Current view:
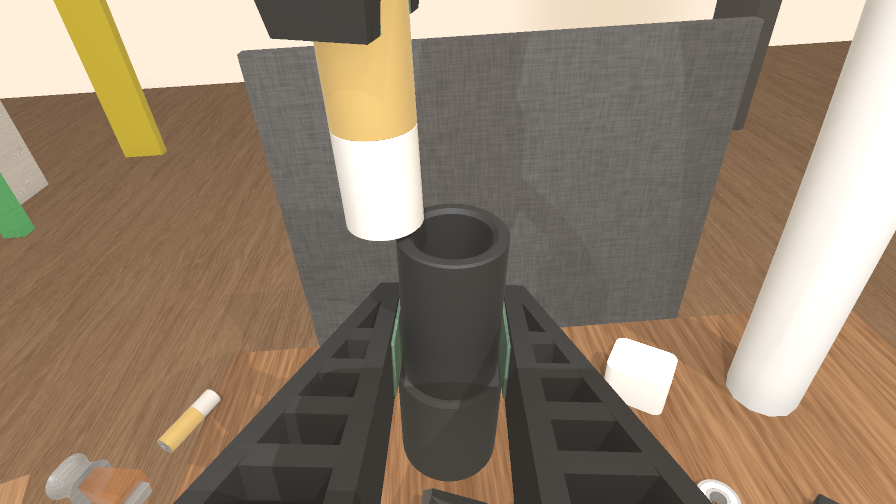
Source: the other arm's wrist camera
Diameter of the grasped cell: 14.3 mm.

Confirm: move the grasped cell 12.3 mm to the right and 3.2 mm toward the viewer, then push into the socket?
Not yet. Tilt the grasped cell's back end 2° to the right, pivoting on its tip. Then make that move, and guide it straight in.
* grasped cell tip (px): (385, 220)
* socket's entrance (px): (453, 231)
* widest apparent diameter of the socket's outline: 83 px
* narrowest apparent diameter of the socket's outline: 46 px
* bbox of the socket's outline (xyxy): [411, 210, 494, 256]
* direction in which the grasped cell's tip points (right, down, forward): [0.03, 0.81, 0.58]

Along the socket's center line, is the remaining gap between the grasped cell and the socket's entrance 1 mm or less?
yes
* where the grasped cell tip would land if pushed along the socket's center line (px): (385, 223)
